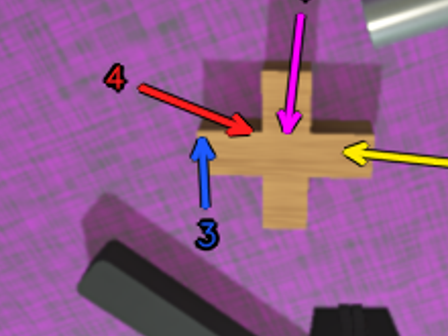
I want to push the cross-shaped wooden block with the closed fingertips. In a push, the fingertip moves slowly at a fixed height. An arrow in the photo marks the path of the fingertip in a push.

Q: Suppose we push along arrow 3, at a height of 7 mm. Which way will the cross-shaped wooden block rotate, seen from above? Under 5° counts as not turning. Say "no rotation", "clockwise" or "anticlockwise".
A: clockwise
